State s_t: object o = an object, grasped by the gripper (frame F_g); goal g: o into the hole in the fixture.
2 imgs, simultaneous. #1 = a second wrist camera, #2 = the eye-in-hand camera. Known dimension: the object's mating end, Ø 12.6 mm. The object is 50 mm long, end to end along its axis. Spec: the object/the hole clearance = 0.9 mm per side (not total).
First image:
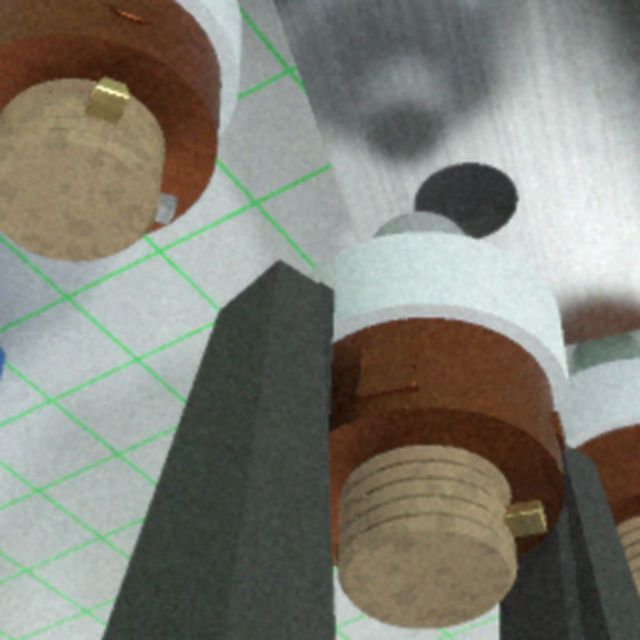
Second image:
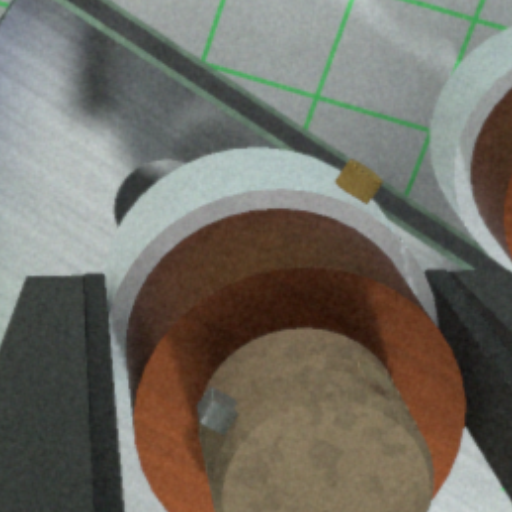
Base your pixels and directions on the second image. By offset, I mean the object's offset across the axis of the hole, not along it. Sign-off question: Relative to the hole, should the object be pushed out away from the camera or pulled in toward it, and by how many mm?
Out away from the camera, 1.8 mm
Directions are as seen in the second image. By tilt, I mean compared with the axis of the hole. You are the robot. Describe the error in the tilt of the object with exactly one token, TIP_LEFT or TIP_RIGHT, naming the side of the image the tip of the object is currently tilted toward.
TIP_LEFT
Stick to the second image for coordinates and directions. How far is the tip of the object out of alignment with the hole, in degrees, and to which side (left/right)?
4 degrees, left
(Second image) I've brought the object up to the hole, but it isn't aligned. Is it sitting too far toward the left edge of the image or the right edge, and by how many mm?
The right edge, 7.7 mm
